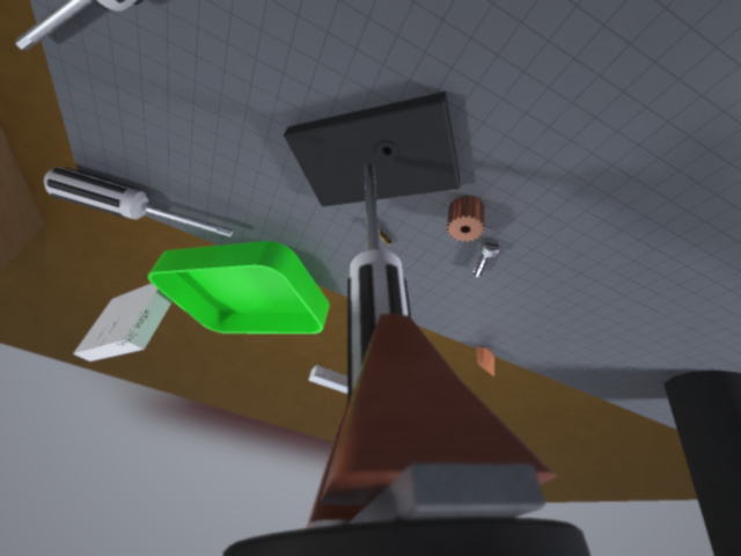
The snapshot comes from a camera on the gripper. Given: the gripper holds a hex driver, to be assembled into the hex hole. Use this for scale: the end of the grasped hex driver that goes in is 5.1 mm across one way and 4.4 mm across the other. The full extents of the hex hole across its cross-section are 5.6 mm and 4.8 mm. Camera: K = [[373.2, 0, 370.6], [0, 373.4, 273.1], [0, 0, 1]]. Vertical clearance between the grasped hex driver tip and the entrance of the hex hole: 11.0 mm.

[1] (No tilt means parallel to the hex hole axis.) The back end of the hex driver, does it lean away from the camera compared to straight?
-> No

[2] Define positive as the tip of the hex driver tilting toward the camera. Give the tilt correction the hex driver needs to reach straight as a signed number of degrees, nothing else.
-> 6

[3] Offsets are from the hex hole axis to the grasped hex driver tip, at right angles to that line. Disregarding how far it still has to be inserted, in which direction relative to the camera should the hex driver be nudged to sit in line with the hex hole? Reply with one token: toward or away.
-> toward

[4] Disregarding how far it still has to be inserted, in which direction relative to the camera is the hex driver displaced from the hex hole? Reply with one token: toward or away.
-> away

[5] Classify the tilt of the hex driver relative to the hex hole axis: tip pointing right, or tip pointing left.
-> Left

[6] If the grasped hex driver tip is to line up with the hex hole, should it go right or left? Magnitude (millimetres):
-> Right, 6.4 mm
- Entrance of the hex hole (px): (387, 151)
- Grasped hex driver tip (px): (369, 168)
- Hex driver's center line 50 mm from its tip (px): (373, 240)
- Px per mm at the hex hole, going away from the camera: 1.7
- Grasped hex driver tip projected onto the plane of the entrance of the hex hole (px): (373, 154)
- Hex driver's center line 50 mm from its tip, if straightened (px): (346, 244)
